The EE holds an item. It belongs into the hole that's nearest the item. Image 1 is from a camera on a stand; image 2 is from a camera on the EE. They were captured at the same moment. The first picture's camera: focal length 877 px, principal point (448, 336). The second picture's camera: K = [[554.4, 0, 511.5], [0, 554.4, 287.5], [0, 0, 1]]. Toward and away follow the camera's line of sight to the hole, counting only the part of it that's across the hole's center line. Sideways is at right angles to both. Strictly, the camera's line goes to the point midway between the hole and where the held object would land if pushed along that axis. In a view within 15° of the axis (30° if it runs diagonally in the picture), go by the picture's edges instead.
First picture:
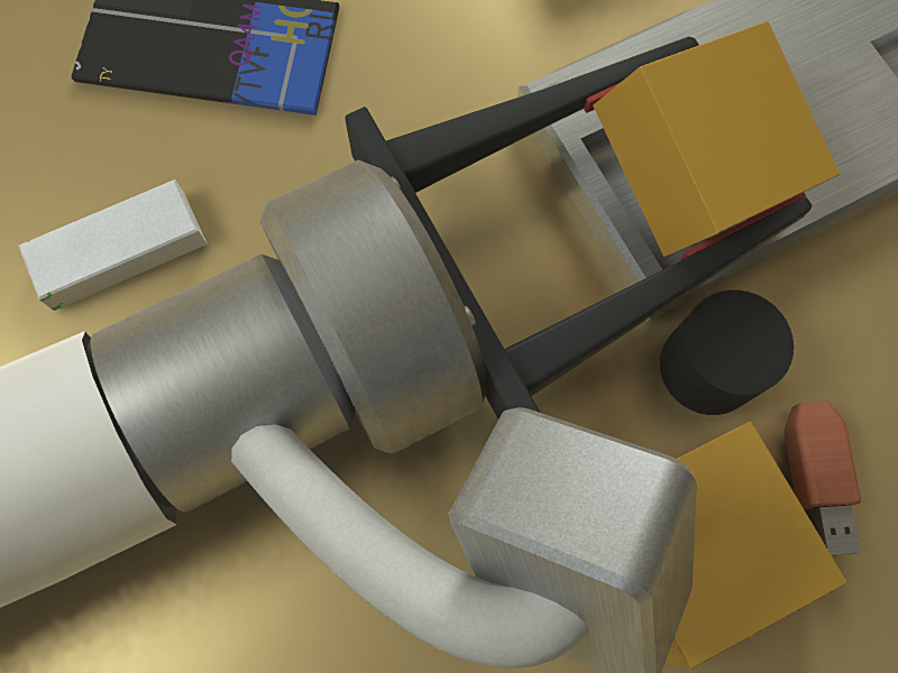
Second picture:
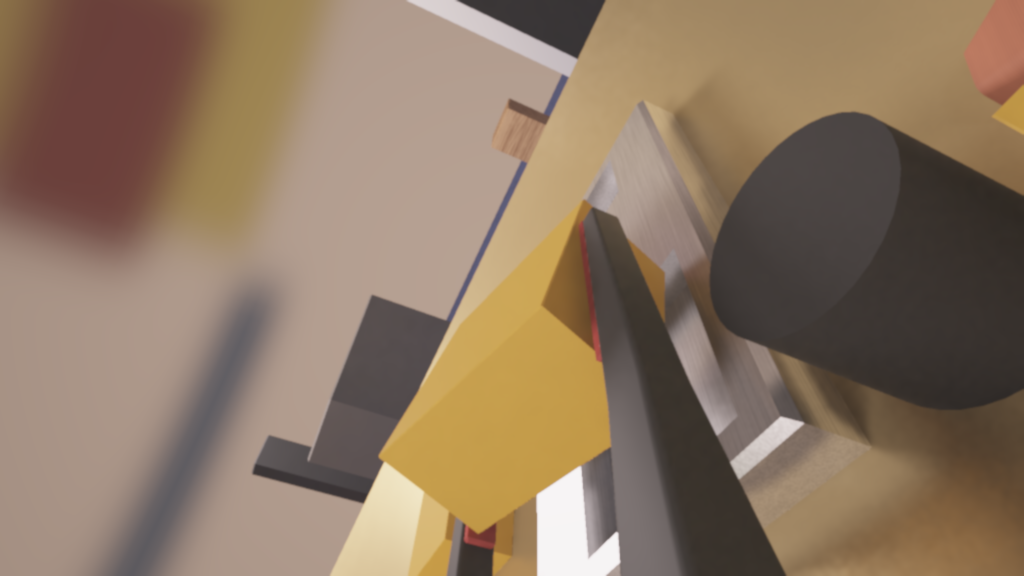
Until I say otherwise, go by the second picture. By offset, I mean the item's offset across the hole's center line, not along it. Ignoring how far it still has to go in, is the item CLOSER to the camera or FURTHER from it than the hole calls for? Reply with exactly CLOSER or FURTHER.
CLOSER
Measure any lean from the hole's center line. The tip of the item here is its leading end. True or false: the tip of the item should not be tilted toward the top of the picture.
False
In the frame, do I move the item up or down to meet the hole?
up
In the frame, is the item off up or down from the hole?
down
